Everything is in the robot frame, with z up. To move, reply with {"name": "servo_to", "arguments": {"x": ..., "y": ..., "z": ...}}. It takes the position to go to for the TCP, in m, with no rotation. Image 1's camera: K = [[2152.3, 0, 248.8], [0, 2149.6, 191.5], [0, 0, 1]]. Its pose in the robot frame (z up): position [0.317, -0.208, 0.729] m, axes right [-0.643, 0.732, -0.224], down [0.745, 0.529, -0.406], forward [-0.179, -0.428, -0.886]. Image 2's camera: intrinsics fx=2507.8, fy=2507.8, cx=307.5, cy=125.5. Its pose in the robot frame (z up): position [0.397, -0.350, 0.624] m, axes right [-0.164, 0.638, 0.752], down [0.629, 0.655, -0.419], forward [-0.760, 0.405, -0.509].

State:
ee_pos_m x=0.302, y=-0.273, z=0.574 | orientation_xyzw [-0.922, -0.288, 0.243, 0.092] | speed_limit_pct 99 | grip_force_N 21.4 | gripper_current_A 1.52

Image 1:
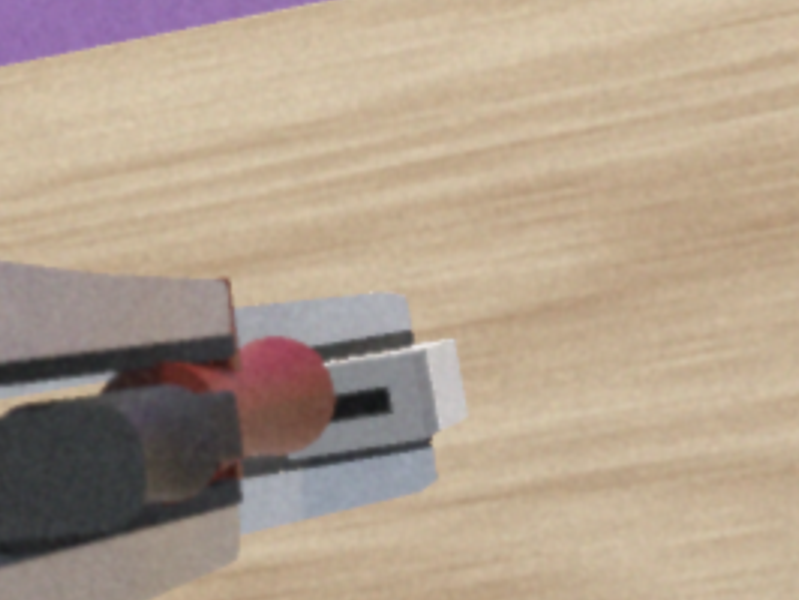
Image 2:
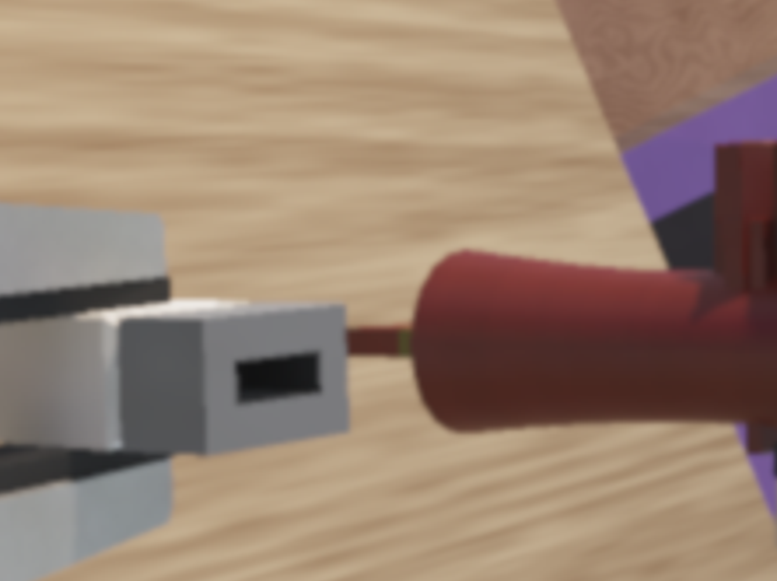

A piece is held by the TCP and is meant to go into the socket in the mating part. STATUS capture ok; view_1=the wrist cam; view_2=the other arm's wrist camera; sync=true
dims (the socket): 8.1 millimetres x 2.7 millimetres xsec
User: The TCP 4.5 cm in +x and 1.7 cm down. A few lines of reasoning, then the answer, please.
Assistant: Now at x=0.302, y=-0.273, z=0.574
Move by x=0.045, y=0.000, z=-0.017
x: 0.302 + 0.045 = 0.347
y: -0.273 + 0.000 = -0.273
z: 0.574 - 0.017 = 0.557
So: {"name": "servo_to", "arguments": {"x": 0.347, "y": -0.273, "z": 0.557}}
